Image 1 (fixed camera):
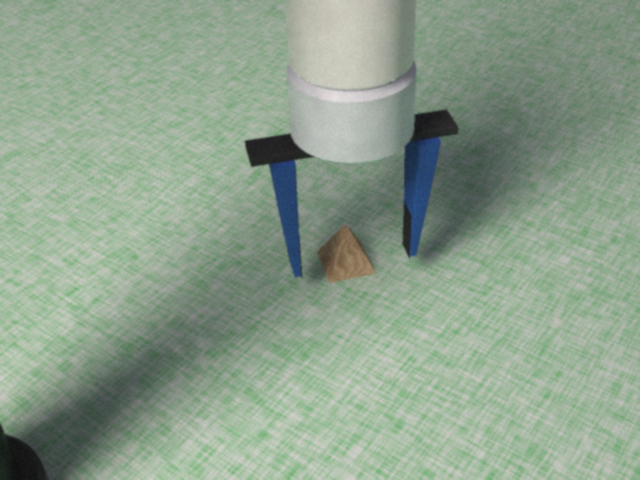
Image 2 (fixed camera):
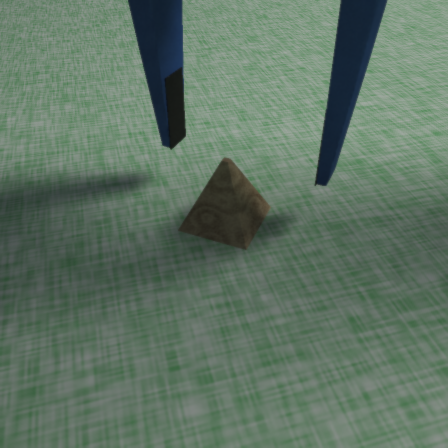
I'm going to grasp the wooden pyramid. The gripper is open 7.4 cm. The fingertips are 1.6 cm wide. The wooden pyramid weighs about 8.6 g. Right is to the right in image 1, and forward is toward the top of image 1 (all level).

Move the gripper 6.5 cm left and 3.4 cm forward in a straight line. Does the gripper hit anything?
Yes
